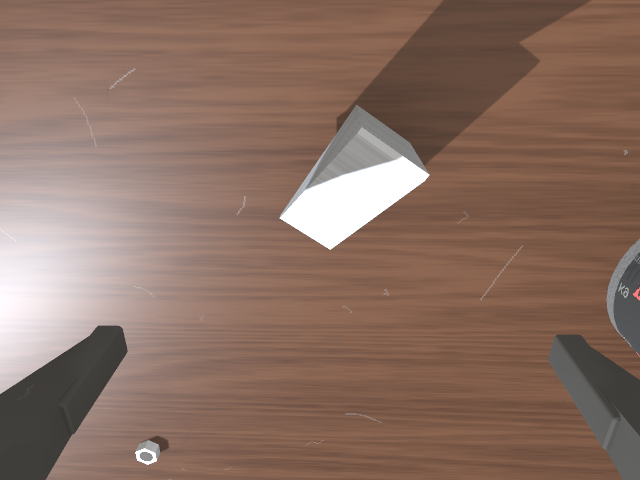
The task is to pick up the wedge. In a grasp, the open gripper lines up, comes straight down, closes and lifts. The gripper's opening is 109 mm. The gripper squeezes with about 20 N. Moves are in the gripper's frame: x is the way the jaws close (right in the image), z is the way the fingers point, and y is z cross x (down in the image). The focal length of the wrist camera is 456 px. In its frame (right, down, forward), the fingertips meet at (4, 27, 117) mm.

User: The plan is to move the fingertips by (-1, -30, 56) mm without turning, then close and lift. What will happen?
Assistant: It's held firmly, and lifts cleanly.

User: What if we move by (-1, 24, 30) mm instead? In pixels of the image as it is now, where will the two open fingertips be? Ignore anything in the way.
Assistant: (171, 343) and (494, 349)

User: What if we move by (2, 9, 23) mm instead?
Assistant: (170, 317) and (520, 324)
